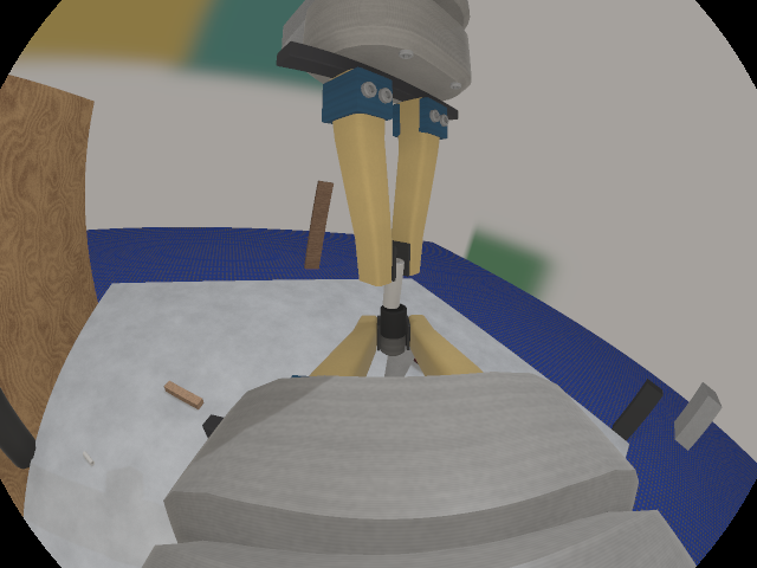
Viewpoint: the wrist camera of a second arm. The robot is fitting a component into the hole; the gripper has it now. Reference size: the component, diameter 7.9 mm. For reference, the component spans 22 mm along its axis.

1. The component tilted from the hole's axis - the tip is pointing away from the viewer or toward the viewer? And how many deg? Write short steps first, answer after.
Tip at (391, 304)
10 mm back along its center line: (392, 285)
If it were straight, that would be at (391, 284)
The difference has a component of 0.9 px toward the viewer
At about 0.74 px/mm, that's 0.9 / 0.74 = 1.2 mm
Its back end leans asin(1.2 / 10) = 7° that way, so its tip points away from the viewer
Answer: Away, 7°

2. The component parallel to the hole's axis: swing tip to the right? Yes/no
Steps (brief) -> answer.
Tip at (391, 304)
10 mm back along its center line: (392, 285)
If it were straight, that would be at (391, 284)
The difference has a component of 1.8 px to the right
At about 2.2 px/mm, that's 1.8 / 2.2 = 0.8 mm
Its back end leans asin(0.8 / 10) = 5° that way, so its tip points to the left
Answer: Yes

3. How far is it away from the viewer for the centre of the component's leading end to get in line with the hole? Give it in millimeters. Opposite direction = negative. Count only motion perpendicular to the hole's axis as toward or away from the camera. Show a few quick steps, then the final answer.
Tip at (391, 304), hole at (393, 307)
Gap along the axis ≈ 1.0 mm
Pushed straight in, it lands at (391, 306)
Its miss has a component of 0.9 px away from the viewer
Scale that way ≈ 0.88 px/mm
Offset = 0.9 / 0.88 = 1.0 mm
Answer: -1.0

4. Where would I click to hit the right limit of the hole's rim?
(403, 307)

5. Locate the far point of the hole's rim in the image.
(393, 303)

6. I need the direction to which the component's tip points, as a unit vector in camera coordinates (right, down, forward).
[-0.06, 0.89, 0.45]

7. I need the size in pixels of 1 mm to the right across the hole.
2.1

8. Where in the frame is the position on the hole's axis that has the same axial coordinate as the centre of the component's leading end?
(393, 305)
